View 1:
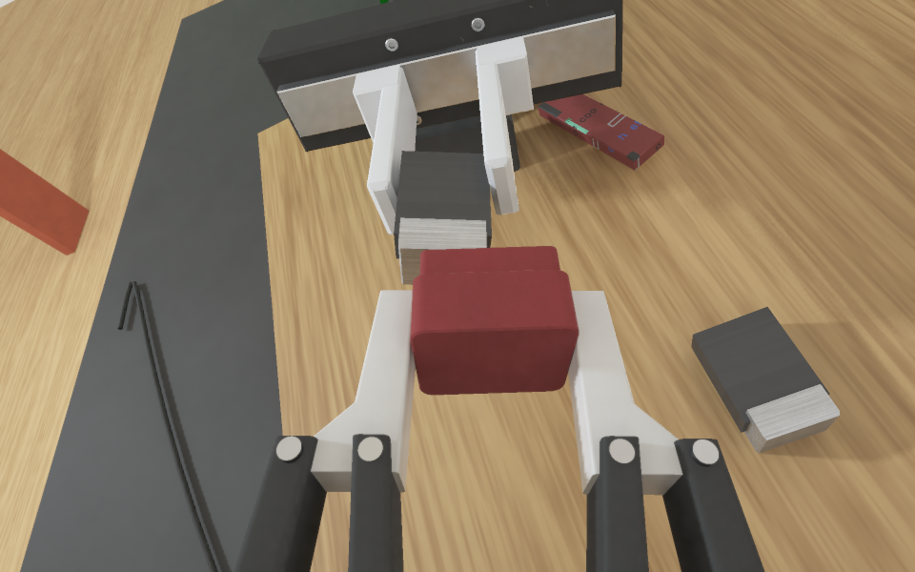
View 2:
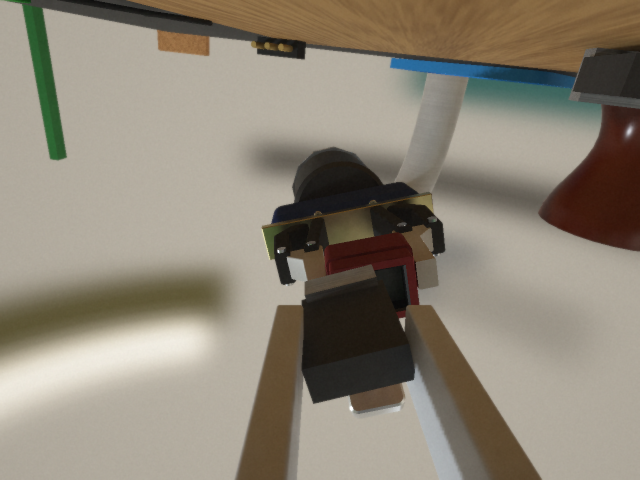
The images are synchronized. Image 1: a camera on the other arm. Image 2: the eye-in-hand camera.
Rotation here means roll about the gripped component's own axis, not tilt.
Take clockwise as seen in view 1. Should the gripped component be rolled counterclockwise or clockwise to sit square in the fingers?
Counterclockwise
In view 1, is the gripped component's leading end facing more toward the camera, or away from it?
Toward
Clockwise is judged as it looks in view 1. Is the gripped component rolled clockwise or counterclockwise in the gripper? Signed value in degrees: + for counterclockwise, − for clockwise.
-15
